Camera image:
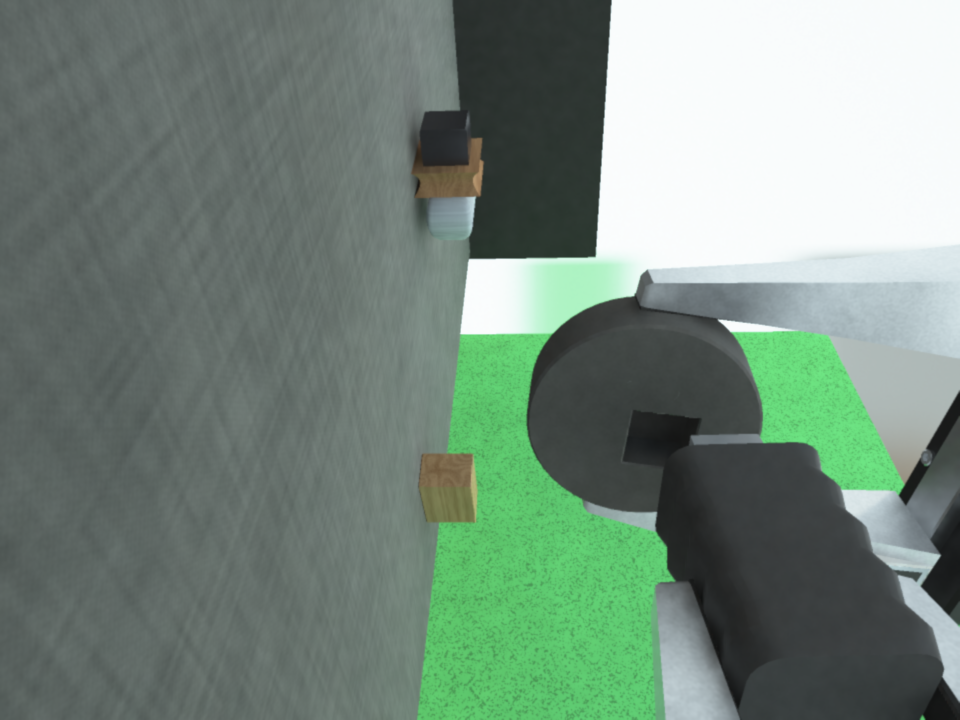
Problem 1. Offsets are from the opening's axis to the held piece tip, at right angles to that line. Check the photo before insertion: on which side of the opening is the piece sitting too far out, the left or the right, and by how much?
The right, 12.7 mm

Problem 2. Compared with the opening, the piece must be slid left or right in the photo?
Left

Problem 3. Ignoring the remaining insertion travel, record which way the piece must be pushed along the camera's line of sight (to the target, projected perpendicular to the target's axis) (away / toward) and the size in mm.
Away, 3.2 mm

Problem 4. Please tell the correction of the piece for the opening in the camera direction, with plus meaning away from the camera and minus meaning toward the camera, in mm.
+3.2 mm

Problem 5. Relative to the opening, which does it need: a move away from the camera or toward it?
away

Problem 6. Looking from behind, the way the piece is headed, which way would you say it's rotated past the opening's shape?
Counterclockwise.

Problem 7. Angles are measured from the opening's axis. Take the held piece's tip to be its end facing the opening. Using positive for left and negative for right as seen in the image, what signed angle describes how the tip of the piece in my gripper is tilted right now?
8°

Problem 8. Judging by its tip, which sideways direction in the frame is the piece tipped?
Left

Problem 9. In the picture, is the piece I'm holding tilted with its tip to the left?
Yes

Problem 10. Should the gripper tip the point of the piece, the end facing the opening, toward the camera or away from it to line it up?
Away from it

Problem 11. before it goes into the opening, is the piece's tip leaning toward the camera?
yes
